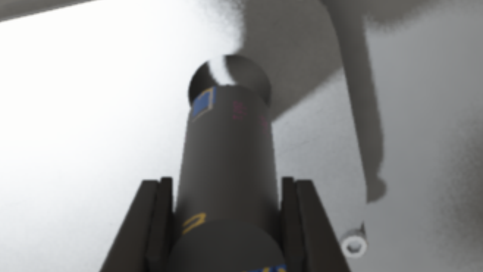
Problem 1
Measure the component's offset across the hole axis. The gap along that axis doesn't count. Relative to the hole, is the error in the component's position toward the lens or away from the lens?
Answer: Away from the lens
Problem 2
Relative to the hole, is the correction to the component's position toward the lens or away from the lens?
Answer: Toward the lens
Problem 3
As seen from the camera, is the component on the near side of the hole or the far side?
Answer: far
